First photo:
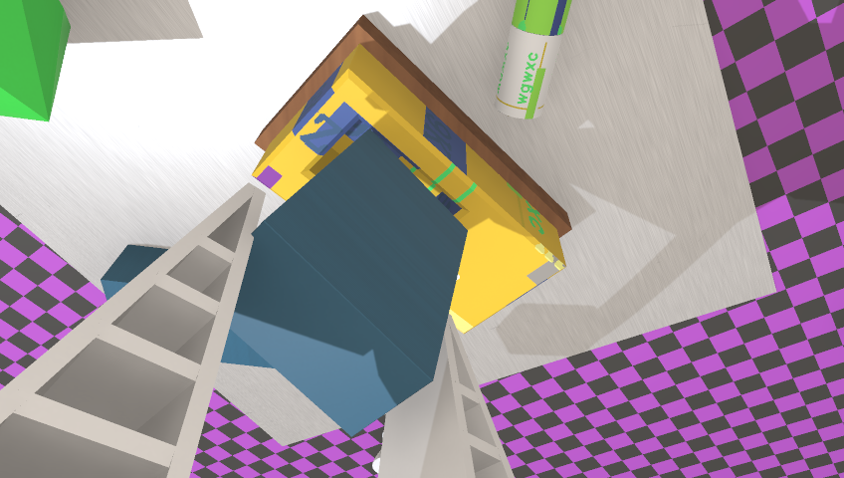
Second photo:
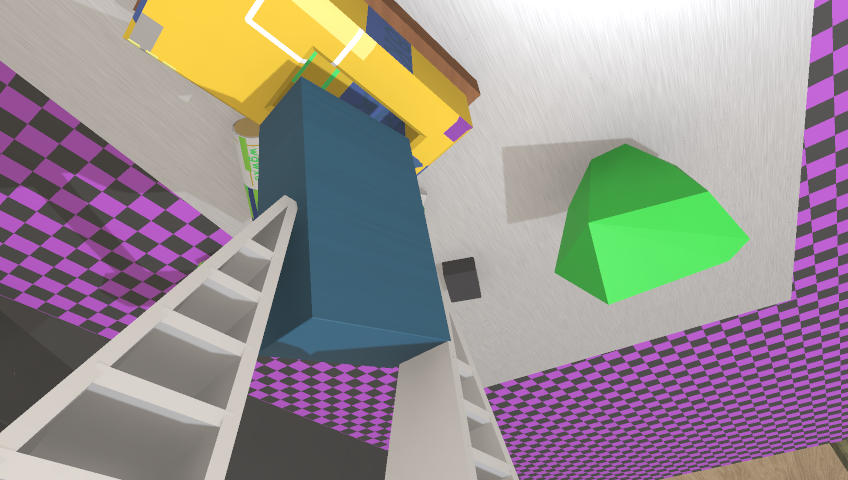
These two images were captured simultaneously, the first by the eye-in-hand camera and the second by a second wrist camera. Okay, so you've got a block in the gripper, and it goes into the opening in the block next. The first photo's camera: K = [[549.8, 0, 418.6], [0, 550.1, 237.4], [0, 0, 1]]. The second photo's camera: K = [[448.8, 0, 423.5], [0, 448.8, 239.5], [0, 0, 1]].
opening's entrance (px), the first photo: (386, 192)
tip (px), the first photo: (393, 204)
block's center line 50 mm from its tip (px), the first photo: (354, 267)
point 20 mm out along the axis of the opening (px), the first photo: (380, 224)
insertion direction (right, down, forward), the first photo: [0.05, -0.59, 0.80]
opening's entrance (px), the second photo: (348, 123)
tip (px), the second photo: (338, 132)
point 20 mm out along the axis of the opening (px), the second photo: (344, 154)
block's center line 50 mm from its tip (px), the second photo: (349, 245)
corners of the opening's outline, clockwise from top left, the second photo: (314, 53), (419, 137), (375, 178), (271, 108)
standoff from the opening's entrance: 6.8 mm
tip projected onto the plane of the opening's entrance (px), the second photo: (339, 122)
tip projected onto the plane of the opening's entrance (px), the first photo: (395, 194)
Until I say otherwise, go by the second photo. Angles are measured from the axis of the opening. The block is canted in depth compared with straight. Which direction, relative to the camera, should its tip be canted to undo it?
Away from the camera
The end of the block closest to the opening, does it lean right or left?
It leans left.
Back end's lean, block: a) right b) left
a
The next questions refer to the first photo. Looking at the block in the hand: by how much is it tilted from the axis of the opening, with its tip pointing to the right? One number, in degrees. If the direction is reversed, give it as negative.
9.0
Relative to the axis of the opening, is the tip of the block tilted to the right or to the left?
right
